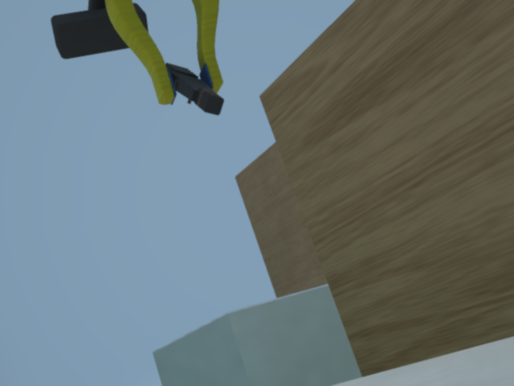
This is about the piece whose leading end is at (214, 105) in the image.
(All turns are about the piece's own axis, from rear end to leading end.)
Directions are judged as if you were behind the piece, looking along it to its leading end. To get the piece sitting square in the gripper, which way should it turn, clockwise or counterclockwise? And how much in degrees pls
26° clockwise
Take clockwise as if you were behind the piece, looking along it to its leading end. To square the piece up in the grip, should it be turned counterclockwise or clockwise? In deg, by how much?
26° clockwise
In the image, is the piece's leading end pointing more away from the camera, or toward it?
toward
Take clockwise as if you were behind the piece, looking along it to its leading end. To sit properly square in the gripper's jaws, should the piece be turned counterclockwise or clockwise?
clockwise
